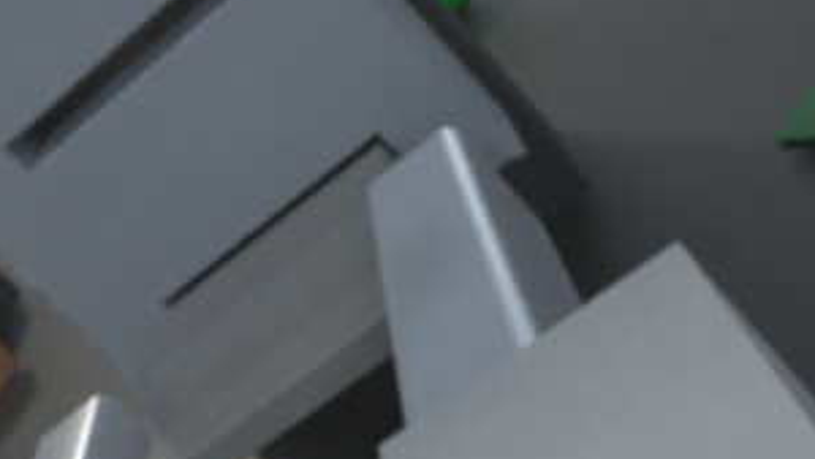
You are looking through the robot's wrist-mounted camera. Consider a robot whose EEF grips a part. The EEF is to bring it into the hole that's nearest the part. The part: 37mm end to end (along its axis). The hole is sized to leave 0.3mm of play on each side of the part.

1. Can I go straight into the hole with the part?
Yes. It's lined up and straight, so push it straight in.
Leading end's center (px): [278, 240]
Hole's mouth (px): [277, 235]
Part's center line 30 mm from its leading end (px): [276, 374]
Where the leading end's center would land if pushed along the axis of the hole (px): [278, 236]
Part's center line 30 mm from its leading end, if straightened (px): [275, 374]
